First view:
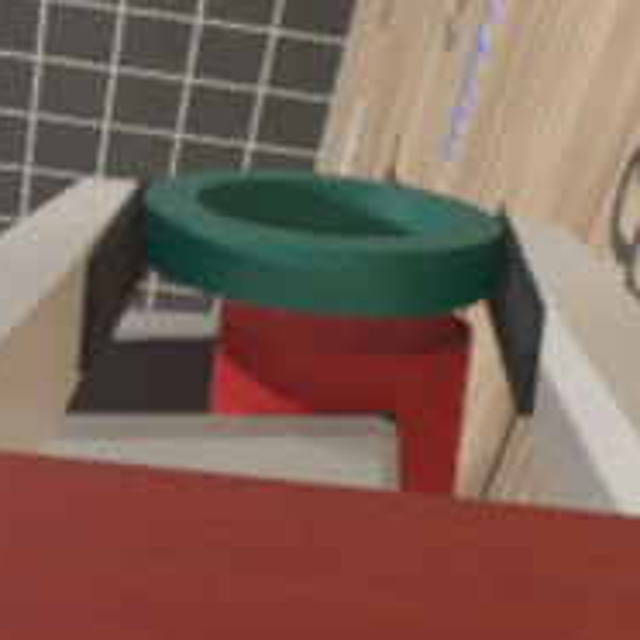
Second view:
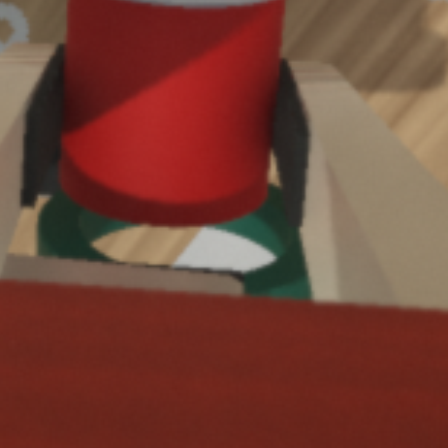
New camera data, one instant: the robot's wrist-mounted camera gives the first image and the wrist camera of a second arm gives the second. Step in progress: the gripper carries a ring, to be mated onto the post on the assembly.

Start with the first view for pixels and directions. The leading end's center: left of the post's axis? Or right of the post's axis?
left

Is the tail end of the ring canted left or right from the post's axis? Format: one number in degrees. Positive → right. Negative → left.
0

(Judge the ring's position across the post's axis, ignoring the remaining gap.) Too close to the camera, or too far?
Too far.

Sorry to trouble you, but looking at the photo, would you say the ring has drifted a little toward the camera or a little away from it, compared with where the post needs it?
away
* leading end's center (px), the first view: (317, 268)
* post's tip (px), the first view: (346, 317)
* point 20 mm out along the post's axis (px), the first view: (366, 120)
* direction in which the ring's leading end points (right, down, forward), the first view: [-0.10, 0.98, 0.16]
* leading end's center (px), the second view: (185, 224)
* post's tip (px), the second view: (163, 180)
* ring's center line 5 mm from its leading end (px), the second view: (183, 261)
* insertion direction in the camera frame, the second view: [0.07, -0.95, -0.30]
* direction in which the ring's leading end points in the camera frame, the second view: [0.07, -0.95, -0.30]
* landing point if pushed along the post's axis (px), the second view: (188, 194)
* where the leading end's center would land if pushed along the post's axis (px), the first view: (313, 306)
